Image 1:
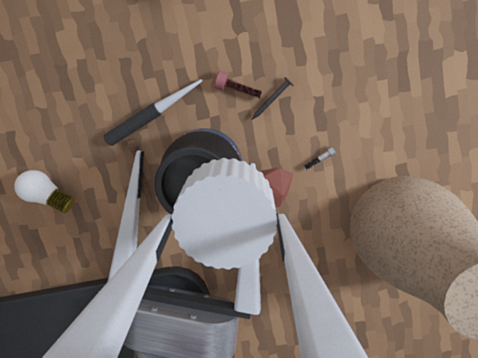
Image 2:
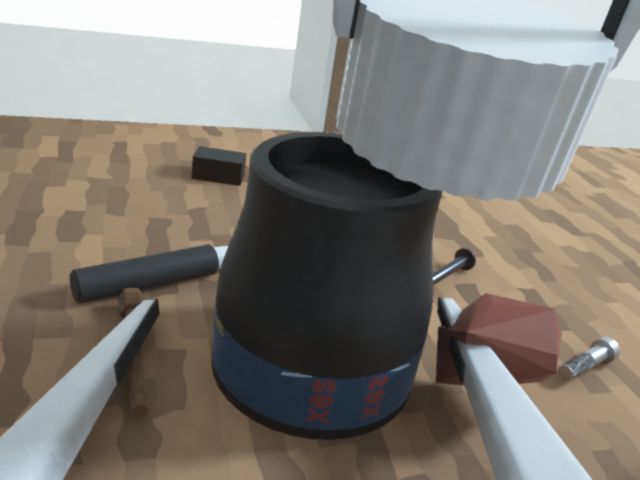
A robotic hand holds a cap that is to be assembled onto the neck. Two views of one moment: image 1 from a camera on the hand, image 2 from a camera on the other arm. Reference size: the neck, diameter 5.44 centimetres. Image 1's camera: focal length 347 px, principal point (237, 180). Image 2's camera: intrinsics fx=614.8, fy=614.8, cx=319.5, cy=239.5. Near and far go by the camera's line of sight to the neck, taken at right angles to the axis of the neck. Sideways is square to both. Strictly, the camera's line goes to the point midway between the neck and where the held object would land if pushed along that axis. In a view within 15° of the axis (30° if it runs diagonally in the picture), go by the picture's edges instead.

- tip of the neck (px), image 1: (193, 186)
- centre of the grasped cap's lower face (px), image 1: (227, 202)
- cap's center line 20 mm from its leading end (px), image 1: (225, 215)
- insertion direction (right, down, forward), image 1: [0.03, -0.24, 0.97]
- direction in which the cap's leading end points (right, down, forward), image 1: [0.03, -0.35, 0.94]
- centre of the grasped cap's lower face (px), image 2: (449, 138)
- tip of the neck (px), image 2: (347, 164)
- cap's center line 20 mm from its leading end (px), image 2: (471, 65)
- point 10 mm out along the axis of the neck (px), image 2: (353, 130)
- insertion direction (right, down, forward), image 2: [-0.14, 0.87, 0.47]
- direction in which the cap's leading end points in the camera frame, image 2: [-0.15, 0.81, 0.57]
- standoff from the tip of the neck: 13.2 mm
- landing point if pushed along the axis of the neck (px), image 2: (437, 184)
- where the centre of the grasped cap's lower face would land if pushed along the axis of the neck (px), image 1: (228, 196)

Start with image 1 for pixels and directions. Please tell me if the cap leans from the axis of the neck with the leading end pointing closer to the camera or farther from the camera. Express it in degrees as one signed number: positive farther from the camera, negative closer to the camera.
-6.1

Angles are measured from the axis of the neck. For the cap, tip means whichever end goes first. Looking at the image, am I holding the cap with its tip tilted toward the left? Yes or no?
Yes

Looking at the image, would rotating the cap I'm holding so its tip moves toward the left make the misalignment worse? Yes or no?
Yes
